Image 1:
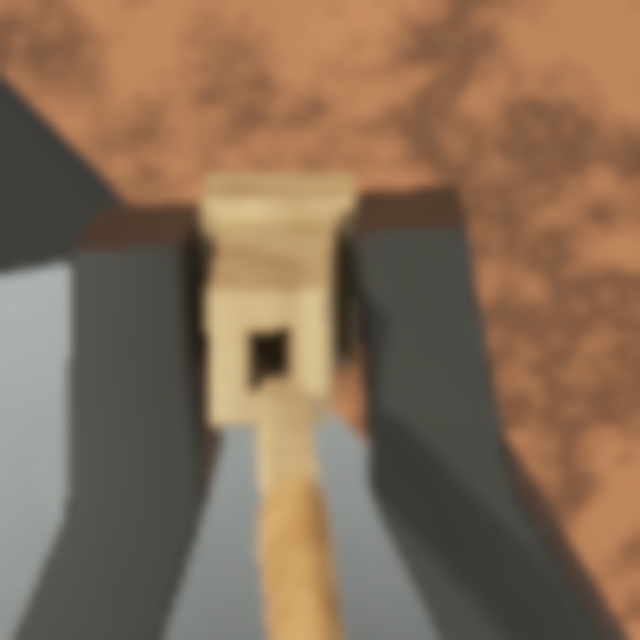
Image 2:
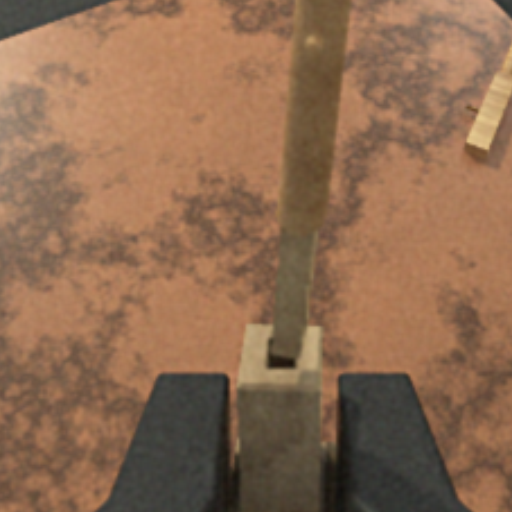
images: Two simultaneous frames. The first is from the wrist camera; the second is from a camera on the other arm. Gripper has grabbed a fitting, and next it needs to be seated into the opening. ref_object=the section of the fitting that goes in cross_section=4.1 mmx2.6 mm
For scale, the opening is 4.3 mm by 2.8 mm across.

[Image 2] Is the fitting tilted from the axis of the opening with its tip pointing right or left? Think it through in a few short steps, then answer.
Tip at x=289, y=340
30 mm back along its center line: x=319, y=36
If it were straight, that would be at x=287, y=15
The difference has a component of 31.7 px right
At about 13.97 px/mm, that's 31.7 / 13.97 = 2.3 mm
Its rear end leans asin(2.3 / 30) = 4° that way, so its tip points left
Answer: Left
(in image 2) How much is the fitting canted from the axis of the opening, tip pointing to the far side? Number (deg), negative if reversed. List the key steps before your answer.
If it were straight, the fitting would be seen about 51° from end-on
It's seen about 44° from end-on
Its rear end leans 51 - 44 = 7° to the near side, so its tip points to the far side
Answer: 7
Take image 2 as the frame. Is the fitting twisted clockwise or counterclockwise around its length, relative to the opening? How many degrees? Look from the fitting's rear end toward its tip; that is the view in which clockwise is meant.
Clockwise, 6°
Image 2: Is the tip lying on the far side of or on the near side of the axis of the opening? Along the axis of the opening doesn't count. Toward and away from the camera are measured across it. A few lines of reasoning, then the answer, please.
Image 2: tip at x=289, y=340, opening at x=281, y=353
Image 1: tip at x=280, y=410, opening at x=269, y=360
Let g be the gap along the axis, d the offset away from image 2's camera, and s the offset to the right in image 2
s ≈ 0.7 mm
In image 2 it looks 1.1 mm out along the axis: 0.77 g + 0.64 d = 1.1
In image 1 it looks 2.9 mm out along the axis: 0.32 g - 0.93 d - 0.19 s = 2.9
Solving: g = 3.2 mm, d = -2.2 mm
Answer: Near side
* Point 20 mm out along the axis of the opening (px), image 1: x=254, y=476
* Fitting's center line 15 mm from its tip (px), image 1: x=293, y=527
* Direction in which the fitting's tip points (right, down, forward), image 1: [-0.07, -0.45, 0.89]
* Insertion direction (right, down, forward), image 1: [0.01, -0.35, 0.94]
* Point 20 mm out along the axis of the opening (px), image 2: x=279, y=160
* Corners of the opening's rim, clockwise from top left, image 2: x=268, y=337, x=298, y=338, x=296, y=369, x=264, y=368
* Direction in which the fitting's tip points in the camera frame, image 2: [-0.07, 0.82, 0.56]
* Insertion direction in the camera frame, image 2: [0.01, 0.89, 0.46]
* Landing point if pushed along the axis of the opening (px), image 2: x=289, y=369
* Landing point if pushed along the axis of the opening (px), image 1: x=282, y=392
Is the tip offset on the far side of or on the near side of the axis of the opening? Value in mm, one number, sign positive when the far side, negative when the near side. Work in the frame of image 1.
2.0
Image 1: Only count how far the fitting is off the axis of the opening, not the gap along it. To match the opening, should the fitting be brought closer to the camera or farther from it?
Closer
